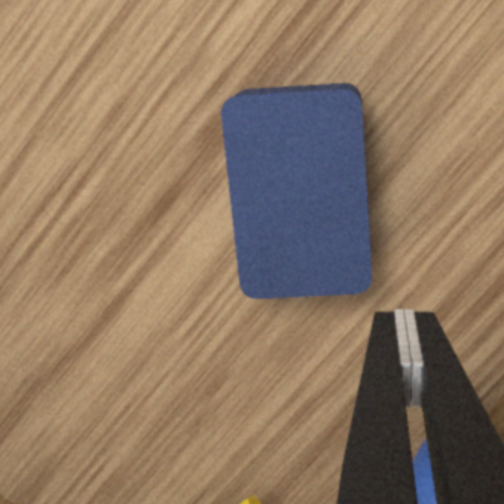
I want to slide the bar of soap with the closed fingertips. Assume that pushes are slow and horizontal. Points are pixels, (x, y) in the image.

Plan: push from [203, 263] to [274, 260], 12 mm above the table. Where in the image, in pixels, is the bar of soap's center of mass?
[301, 189]

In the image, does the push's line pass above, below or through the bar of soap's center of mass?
Below it

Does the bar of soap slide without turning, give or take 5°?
No.
